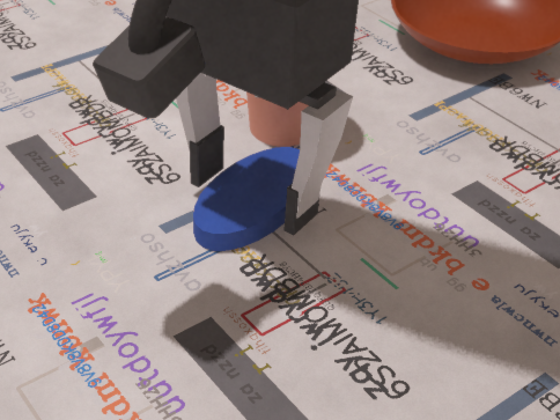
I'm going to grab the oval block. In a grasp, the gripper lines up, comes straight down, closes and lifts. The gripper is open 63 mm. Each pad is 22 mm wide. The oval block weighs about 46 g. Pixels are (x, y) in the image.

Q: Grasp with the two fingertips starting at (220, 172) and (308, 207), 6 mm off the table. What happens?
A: It's held firmly, and lifts cleanly.
